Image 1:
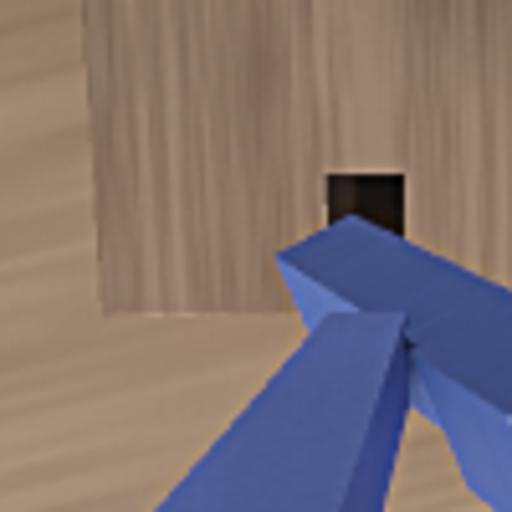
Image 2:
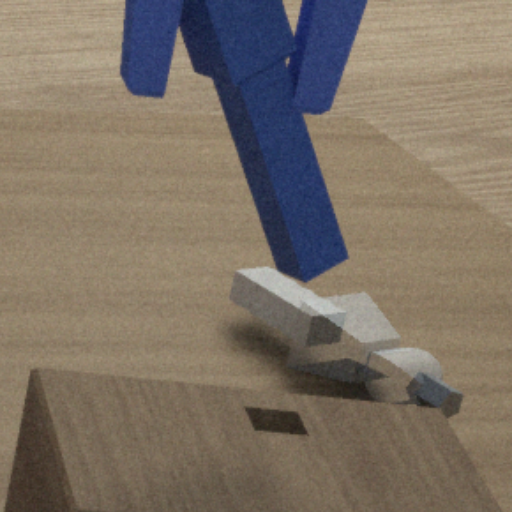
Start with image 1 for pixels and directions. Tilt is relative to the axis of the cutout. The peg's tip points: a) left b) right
a
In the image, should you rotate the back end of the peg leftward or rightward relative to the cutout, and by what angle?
Leftward, 29.1°
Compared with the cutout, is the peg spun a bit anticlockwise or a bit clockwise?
anticlockwise
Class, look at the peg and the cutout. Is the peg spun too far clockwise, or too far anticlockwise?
anticlockwise
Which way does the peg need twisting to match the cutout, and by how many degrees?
Clockwise, 20.9°
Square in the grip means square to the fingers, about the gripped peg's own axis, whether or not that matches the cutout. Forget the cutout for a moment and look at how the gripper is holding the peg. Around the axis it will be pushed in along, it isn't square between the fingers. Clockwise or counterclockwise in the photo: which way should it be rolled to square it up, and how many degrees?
clockwise, 21.0 degrees
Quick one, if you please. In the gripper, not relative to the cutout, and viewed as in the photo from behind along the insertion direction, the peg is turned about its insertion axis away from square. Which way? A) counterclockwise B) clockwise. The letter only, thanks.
A
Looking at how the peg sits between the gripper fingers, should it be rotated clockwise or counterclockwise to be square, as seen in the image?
Clockwise
